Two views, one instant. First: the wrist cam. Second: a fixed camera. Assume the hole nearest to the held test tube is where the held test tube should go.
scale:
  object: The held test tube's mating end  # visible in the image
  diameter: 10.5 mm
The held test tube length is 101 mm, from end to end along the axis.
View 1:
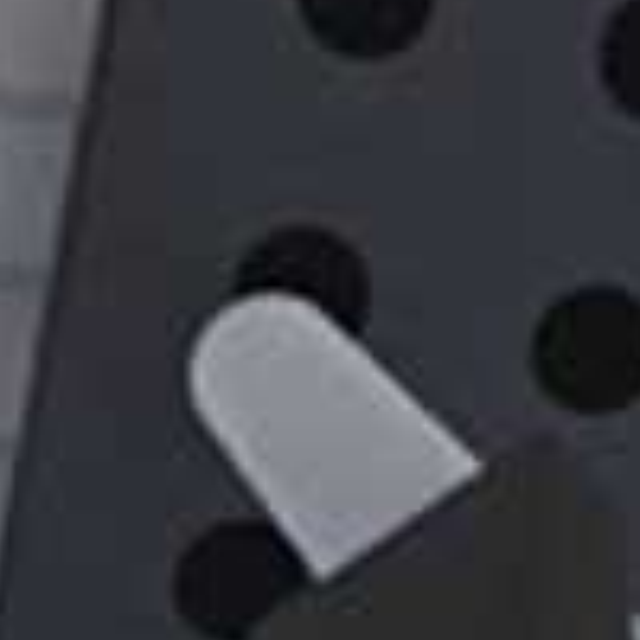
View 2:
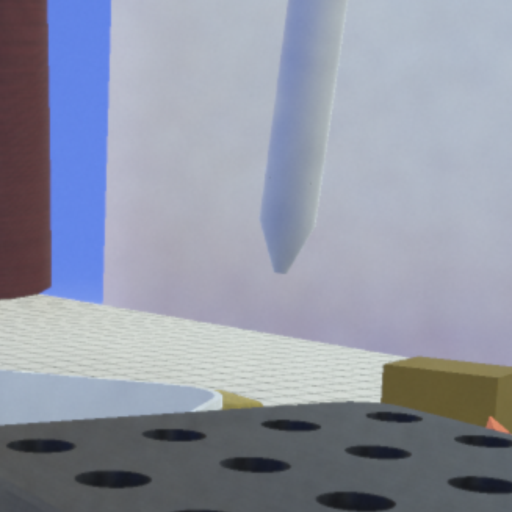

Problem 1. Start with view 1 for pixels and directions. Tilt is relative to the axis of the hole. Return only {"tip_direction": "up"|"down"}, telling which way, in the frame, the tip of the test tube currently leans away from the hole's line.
{"tip_direction": "up"}
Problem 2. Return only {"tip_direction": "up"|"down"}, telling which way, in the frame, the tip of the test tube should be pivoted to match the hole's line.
{"tip_direction": "down"}
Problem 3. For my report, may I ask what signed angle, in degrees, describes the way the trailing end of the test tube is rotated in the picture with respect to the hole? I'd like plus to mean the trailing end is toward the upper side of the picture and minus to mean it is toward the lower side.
-2.4°
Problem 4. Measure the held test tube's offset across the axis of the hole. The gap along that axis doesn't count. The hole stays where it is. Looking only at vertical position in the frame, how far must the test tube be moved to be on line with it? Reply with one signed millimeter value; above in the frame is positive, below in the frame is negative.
-2.3 mm
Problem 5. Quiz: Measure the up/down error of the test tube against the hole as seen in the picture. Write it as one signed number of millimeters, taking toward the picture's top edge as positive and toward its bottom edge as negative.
+2.3 mm
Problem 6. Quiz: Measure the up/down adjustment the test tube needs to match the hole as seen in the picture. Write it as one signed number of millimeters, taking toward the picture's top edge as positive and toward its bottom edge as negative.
-2.3 mm
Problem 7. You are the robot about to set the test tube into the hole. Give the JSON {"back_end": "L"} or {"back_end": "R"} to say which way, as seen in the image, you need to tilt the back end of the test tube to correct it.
{"back_end": "L"}
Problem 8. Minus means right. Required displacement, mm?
-6.5 mm
